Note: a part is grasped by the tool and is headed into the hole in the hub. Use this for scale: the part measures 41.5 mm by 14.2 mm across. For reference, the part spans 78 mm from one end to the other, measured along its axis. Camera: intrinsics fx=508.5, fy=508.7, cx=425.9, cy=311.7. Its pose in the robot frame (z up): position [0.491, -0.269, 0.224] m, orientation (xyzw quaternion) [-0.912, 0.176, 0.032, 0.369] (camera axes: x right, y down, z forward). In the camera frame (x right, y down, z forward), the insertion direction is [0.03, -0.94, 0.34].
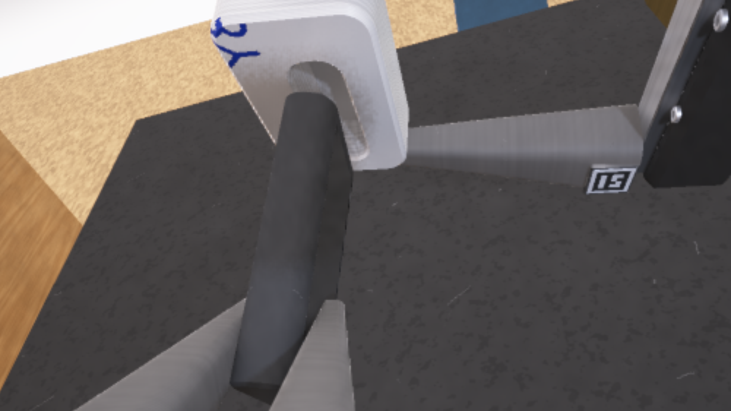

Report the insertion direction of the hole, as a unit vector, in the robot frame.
[0.37, 0.85, 0.37]
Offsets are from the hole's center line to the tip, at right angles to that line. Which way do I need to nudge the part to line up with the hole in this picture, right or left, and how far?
Right, 2.0 mm
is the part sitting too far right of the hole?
no
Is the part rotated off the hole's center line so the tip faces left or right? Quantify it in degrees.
2° right
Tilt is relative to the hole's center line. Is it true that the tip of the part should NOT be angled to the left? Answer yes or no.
no
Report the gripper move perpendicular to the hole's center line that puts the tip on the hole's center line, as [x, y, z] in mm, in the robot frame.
[0.4, 1.8, -4.6]
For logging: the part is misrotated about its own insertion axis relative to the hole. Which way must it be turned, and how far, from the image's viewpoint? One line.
counterclockwise 7 degrees
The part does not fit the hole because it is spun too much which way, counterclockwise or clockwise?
clockwise
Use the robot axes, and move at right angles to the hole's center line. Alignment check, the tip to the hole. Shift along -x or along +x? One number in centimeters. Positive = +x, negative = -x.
+0.04
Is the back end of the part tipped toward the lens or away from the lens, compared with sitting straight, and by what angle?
Away from the lens, 3°
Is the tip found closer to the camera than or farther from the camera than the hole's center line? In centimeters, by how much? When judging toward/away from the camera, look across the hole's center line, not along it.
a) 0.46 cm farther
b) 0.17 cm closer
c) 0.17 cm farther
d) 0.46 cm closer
d
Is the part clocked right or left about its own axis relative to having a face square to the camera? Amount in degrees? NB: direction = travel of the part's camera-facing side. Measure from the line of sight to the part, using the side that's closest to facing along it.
17° left
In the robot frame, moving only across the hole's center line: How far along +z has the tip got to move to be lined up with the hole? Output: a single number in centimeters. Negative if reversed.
-0.46
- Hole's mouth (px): [332, 117]
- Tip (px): [323, 139]
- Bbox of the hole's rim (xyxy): [290, 63, 366, 159]
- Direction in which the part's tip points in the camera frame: [0.08, -0.95, 0.31]
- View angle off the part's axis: 55°
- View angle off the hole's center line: 50°
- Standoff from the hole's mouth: 1.24 cm
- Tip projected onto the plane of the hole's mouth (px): [327, 106]
